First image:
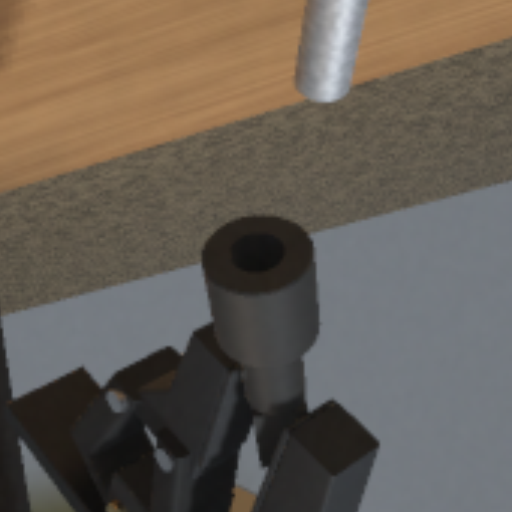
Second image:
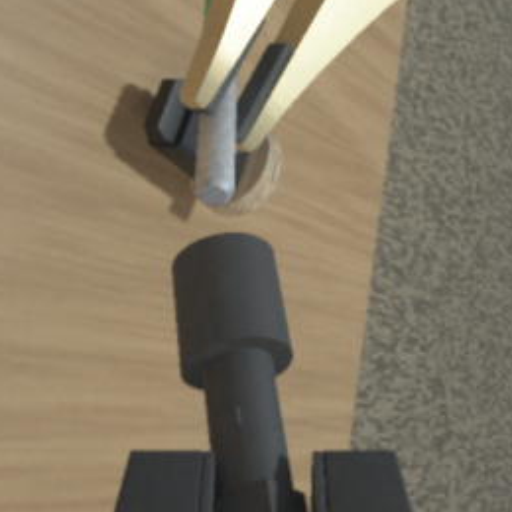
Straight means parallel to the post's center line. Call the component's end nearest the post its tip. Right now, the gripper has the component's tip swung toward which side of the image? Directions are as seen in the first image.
Left

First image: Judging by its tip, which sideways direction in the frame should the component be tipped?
Right

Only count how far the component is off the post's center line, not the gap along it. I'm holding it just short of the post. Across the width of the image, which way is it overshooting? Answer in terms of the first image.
To the left.

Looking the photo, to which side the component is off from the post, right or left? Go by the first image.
Left

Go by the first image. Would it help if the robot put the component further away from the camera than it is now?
Yes

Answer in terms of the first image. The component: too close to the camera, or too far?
Too close
